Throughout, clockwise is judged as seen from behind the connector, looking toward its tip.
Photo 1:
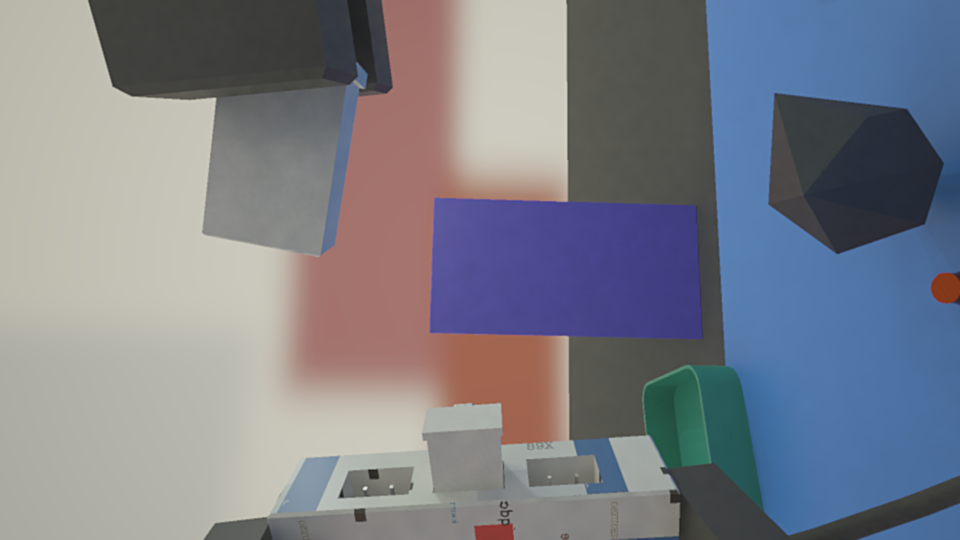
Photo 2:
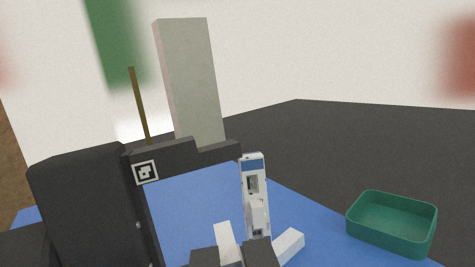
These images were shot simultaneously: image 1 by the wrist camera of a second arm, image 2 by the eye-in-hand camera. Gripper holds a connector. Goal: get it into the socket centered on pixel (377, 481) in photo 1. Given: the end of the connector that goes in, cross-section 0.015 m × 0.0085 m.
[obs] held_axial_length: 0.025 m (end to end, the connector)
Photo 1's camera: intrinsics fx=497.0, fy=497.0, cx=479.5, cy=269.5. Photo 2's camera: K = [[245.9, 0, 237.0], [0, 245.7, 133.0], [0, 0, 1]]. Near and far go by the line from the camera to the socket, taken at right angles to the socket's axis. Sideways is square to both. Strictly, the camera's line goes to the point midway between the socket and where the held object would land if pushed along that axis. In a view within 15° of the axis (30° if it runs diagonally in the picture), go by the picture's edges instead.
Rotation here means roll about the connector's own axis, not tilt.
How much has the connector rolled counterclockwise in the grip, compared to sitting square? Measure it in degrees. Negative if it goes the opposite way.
4
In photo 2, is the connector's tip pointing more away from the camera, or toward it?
Away
